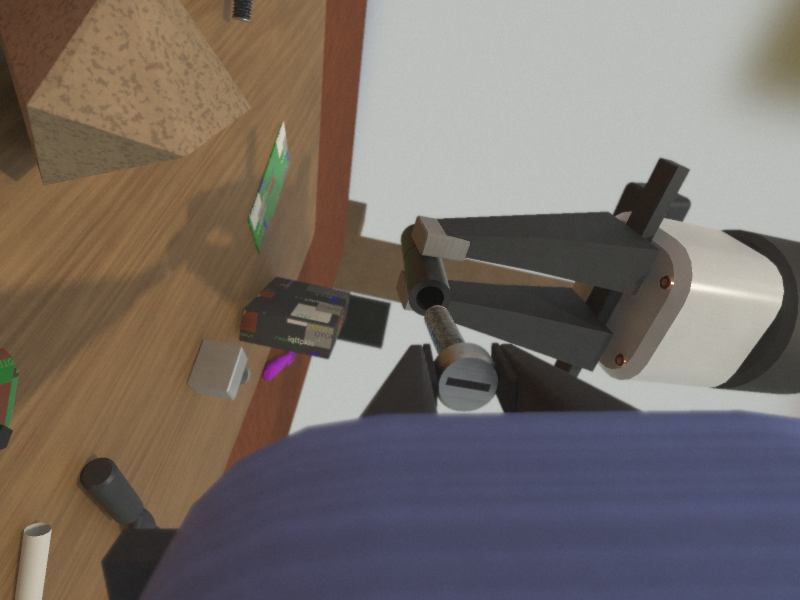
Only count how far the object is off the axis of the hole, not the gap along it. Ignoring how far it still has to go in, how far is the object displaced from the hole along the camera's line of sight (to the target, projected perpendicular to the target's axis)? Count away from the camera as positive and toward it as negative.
+2.6 mm

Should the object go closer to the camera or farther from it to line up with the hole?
Closer

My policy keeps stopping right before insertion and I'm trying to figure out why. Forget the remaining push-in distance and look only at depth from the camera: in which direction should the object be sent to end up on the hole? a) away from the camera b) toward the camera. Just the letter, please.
b

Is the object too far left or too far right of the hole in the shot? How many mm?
Right, 0.8 mm

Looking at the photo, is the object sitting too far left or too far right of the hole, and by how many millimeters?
Too far right, 0.8 mm

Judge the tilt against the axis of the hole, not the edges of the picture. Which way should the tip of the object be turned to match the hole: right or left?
Right

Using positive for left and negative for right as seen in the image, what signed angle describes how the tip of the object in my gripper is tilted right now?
5°

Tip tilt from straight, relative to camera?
9° away from the camera.

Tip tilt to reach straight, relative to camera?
9° toward the camera.
